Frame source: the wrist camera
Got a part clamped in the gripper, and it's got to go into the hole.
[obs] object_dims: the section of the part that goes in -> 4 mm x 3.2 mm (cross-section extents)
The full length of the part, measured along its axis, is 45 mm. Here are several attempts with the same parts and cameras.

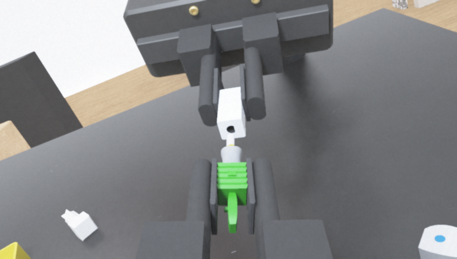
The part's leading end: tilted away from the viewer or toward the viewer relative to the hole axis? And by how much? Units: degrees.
Toward, 3°
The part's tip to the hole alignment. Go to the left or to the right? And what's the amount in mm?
0.0 mm
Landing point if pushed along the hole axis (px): [231, 129]
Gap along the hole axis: 4.7 mm

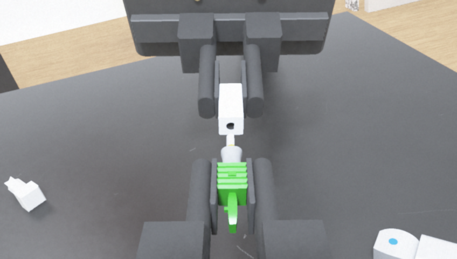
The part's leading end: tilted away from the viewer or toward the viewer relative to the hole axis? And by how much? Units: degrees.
0°
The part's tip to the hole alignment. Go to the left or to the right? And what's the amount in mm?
0.0 mm
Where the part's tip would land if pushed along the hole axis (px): [231, 126]
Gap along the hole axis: 6.5 mm
